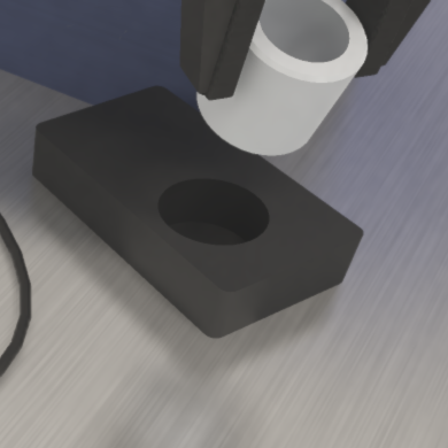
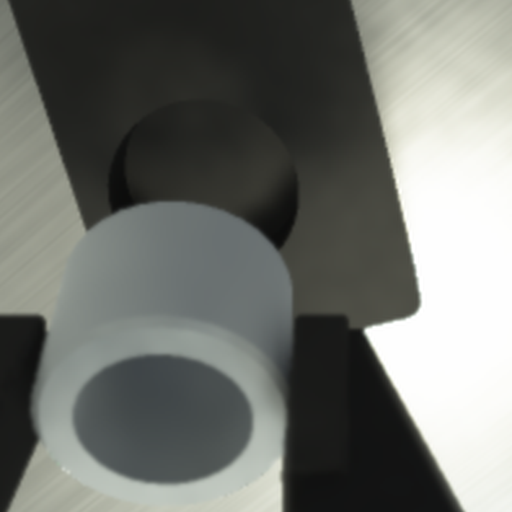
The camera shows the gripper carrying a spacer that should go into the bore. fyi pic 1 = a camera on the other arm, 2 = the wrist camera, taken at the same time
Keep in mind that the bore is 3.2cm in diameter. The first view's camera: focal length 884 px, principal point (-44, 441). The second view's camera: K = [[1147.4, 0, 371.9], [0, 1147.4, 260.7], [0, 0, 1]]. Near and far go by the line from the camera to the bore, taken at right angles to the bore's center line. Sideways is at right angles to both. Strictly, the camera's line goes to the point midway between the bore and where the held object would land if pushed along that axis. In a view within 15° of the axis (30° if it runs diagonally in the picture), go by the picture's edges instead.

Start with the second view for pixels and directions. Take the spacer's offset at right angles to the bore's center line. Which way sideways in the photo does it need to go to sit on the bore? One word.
left

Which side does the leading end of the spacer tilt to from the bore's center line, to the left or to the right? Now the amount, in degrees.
10 deg left

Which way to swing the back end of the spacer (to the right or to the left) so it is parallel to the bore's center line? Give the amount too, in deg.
10 deg left

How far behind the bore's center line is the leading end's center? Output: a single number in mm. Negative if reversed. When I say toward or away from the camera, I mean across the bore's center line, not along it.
+4.6

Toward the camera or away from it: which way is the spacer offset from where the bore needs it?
Away

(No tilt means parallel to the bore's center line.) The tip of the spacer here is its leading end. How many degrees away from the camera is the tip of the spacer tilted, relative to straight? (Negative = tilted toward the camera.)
-15°
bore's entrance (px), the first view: (213, 210)
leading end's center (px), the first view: (256, 106)
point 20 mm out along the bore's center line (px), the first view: (229, 149)
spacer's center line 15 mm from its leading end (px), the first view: (283, 60)
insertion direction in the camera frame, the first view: [0.00, 0.63, 0.77]
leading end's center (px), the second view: (178, 297)
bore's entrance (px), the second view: (203, 193)
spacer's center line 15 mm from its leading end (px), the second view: (170, 368)
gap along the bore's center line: 35.7 mm
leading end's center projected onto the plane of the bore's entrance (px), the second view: (208, 224)
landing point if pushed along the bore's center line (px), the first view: (223, 221)

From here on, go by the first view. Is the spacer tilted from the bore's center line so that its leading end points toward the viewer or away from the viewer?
away

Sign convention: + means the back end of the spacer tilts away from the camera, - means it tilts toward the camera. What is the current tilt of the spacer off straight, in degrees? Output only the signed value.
-13
